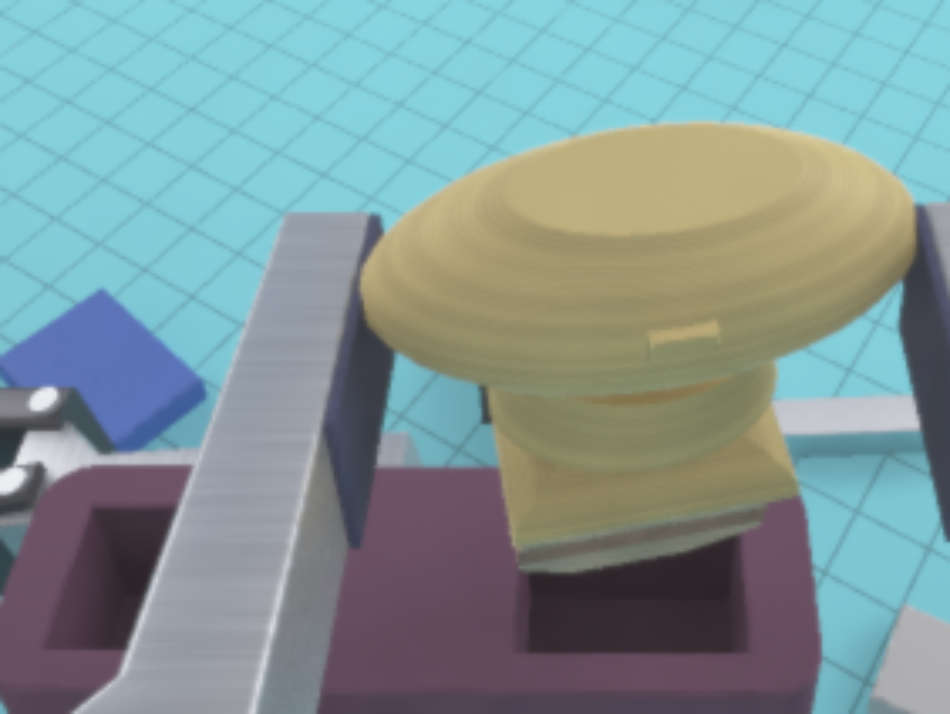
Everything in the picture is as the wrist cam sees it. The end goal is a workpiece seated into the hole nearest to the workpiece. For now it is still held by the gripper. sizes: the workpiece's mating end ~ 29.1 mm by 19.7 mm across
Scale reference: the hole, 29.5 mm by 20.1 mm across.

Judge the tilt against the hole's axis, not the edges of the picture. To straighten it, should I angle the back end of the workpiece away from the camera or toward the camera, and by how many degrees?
Away from the camera, 6 degrees

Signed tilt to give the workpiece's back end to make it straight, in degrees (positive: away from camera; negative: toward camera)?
+6°

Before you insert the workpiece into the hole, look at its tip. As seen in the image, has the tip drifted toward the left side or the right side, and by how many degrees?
The left side, 3 degrees

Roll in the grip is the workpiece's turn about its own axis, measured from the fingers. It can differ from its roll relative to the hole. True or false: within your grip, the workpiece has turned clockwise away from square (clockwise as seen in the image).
False

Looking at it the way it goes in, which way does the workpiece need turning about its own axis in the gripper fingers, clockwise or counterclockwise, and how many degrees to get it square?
12° clockwise

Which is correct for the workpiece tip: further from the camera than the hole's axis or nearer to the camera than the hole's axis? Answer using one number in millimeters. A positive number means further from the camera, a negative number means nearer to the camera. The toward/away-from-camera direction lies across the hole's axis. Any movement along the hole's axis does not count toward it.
2

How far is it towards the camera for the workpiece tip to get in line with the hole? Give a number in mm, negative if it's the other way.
2

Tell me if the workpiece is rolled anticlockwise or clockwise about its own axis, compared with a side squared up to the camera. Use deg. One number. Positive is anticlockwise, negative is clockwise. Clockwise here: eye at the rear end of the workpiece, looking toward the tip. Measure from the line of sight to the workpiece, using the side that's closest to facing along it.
19

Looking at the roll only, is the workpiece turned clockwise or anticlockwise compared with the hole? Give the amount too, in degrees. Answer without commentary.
13 deg anticlockwise

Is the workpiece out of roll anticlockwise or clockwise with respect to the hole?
anticlockwise
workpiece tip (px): [617, 524]
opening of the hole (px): [632, 577]
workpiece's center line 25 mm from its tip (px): [629, 422]
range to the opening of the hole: 19.6 cm
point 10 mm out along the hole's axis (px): [633, 534]
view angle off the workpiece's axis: 27 deg
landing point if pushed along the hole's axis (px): [617, 564]
